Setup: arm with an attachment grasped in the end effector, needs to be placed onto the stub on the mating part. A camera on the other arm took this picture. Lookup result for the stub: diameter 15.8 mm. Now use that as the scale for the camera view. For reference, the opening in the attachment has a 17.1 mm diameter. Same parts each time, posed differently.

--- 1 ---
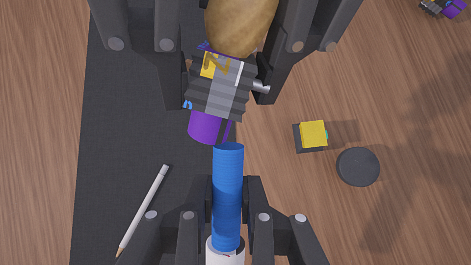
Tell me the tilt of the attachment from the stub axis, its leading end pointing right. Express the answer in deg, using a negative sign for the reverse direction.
-13

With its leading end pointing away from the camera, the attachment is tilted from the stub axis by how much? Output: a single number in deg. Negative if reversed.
16

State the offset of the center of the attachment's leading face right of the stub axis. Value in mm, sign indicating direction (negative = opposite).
-10.9

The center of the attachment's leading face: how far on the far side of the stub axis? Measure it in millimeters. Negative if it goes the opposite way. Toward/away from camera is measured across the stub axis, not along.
3.7

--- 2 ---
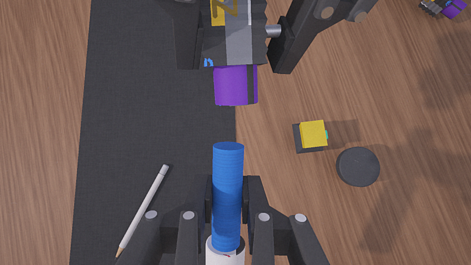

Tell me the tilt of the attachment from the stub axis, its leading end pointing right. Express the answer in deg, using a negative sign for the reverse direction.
5

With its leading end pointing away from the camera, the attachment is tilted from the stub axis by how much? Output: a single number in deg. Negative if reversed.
1

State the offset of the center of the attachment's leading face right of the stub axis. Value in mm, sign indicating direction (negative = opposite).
3.2

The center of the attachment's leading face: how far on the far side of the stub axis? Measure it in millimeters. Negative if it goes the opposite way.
-1.5

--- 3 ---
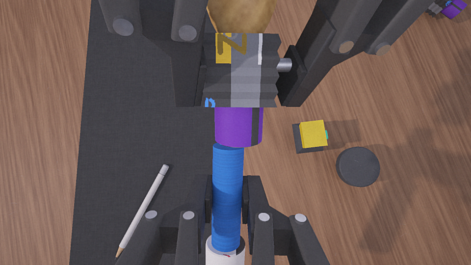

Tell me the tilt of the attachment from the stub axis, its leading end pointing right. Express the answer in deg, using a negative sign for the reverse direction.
1

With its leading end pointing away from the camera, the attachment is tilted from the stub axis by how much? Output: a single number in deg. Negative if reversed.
6

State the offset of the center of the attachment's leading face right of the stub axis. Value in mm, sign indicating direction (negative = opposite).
4.5

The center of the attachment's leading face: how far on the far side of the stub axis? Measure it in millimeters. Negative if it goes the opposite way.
-15.1
